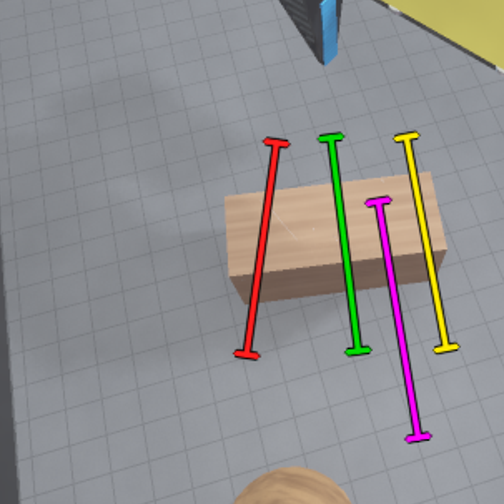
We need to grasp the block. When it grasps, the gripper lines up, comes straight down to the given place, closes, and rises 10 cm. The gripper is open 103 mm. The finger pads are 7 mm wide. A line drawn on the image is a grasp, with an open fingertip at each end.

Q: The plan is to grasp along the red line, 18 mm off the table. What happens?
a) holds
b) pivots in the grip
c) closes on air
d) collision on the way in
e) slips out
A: a
